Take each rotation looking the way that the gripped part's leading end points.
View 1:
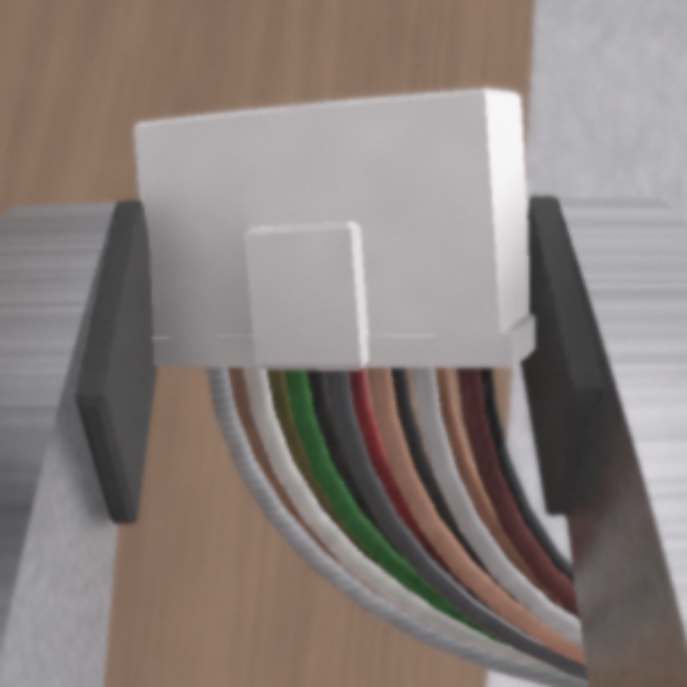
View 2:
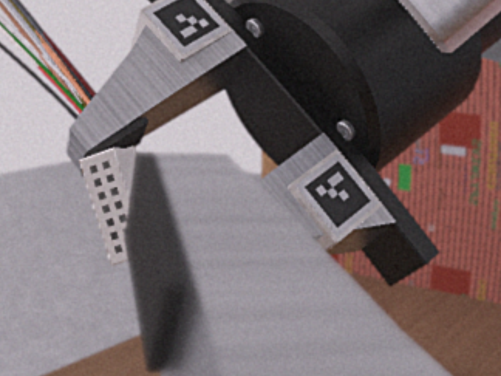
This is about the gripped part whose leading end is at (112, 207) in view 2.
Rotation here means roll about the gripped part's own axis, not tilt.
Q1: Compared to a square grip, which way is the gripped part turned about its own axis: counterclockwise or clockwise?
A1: Counterclockwise
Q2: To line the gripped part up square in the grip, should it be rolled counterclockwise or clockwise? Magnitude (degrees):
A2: 23 degrees clockwise
